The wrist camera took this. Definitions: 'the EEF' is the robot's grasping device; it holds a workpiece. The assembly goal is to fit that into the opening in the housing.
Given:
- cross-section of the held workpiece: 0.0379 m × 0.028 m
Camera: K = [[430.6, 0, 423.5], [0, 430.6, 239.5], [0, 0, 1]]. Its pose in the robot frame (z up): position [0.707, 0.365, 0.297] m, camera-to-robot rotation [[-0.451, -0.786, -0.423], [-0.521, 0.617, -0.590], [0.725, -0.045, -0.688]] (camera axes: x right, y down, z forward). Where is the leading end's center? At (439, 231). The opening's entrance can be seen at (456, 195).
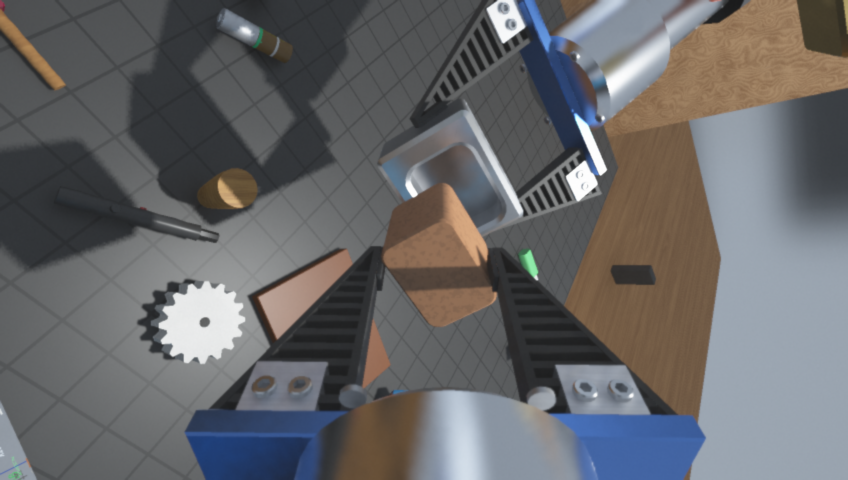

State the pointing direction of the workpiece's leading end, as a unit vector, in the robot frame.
[-0.05, -0.82, -0.58]
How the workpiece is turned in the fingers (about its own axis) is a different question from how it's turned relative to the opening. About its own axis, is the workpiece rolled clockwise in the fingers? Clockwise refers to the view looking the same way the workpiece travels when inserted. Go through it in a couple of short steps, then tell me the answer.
Across its leading end, its midline runs from (413, 245) to (467, 216)
Square in the fingers, that would run from (408, 230) to (471, 232)
So it's rolled about 32° counterclockwise
So: No
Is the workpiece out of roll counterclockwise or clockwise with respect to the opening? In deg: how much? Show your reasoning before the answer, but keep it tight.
Across its leading end, its midline runs from (413, 245) to (467, 216)
Matched to the opening, that would run from (413, 245) to (467, 216)
So it's rolled about 0°
So: 0°
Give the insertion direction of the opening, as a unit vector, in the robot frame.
[0.00, -0.82, -0.57]
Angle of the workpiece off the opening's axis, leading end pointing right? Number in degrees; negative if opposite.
0
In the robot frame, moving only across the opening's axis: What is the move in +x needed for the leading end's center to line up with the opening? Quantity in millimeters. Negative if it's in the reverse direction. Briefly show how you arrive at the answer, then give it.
Move right ≈ 8.9 mm, along [-0.36, -0.53, 0.77]
Move away from the camera ≈ -2.9 mm, along [-0.93, 0.21, -0.30]
x: 8.9 × -0.36 + -2.9 × -0.93 = -0.5 mm
So: -0.5
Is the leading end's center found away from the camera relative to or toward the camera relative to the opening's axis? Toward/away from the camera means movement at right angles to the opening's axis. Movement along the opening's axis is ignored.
Away
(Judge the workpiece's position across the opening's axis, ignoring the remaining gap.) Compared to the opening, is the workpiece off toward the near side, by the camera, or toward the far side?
Toward the far side, 2.9 mm.
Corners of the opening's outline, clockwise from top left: (404, 176), (465, 140), (507, 214), (449, 244)
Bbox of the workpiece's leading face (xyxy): [389, 180, 487, 277]
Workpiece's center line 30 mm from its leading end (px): (439, 267)
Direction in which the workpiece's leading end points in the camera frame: [0.03, -0.44, 0.90]
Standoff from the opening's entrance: 29.3 mm
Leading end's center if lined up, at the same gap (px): (460, 223)
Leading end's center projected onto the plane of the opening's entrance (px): (438, 202)
